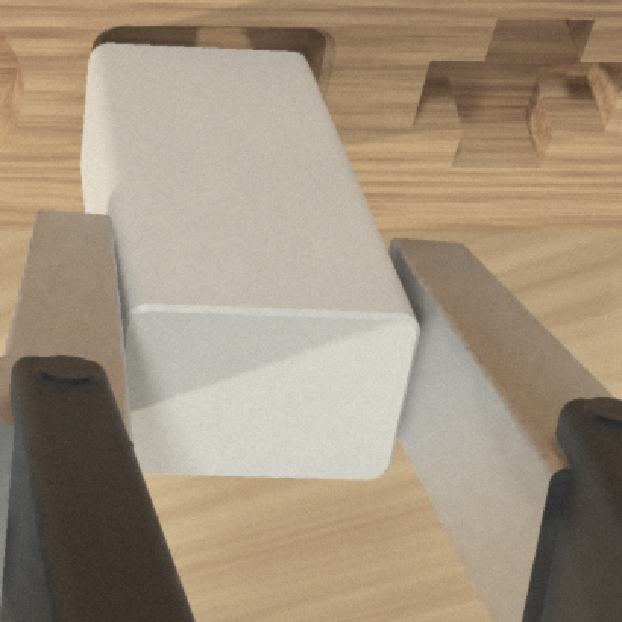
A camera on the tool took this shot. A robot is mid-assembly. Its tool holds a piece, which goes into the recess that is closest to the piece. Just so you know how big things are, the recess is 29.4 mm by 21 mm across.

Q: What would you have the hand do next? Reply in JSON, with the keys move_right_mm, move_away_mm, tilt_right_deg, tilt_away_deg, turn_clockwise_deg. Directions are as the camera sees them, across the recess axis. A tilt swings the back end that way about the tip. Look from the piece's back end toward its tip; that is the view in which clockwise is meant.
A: {"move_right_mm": 2.4, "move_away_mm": 0.3, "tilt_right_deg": -4, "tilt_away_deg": 18, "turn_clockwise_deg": -2}

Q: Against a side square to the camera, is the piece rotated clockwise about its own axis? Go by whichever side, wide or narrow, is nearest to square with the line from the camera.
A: Yes
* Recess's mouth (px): (208, 94)
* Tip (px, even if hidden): (192, 116)
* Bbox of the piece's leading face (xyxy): [83, 44, 306, 185]
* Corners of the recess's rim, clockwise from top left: (101, 32), (330, 34), (306, 151), (93, 149)
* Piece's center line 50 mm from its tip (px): (242, 321)
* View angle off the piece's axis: 26.0°
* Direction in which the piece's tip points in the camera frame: [-0.03, -0.52, 0.85]
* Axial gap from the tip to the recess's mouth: 4.3 mm
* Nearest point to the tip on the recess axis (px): (210, 116)
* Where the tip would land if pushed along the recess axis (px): (189, 94)
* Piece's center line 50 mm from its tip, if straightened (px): (225, 428)
